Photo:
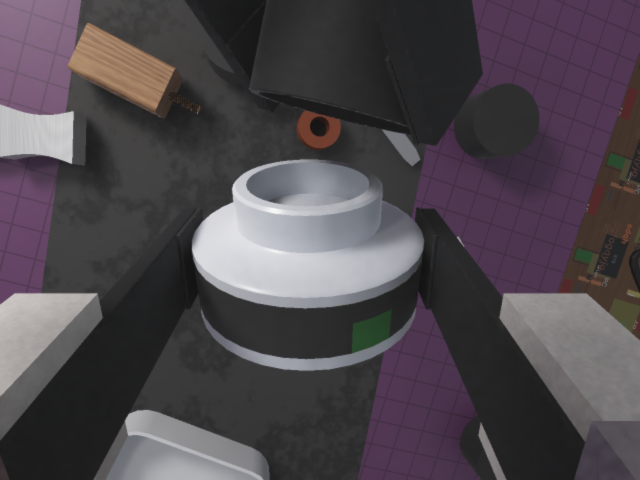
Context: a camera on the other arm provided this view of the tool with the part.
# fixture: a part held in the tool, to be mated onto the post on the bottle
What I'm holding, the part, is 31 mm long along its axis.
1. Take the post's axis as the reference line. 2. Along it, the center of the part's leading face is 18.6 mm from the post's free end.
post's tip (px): (307, 181)
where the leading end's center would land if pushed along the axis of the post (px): (339, 180)

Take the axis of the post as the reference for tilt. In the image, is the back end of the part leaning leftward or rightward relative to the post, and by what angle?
Rightward, 14°

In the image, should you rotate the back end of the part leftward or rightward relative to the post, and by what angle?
Leftward, 14°

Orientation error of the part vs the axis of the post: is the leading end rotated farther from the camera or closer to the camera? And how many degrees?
closer, 15°

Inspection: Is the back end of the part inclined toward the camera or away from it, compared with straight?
The back end is inclined 15° away from the camera.
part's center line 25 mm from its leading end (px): (364, 15)
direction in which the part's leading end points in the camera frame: [-0.24, 0.95, 0.21]
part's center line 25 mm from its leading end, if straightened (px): (342, 9)
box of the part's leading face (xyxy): [249, 89, 431, 137]
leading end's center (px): (340, 114)
